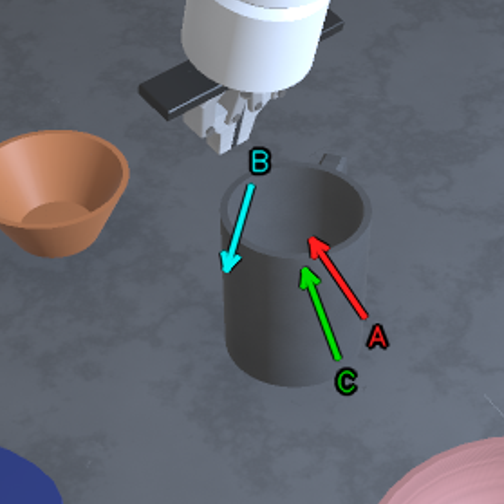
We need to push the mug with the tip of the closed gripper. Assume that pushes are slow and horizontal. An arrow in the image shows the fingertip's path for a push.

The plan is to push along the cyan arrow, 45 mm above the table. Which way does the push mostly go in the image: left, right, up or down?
down

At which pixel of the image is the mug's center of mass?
(298, 275)

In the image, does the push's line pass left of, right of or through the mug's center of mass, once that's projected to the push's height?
Left of it

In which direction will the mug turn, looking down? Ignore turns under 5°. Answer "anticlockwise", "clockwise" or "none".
anticlockwise
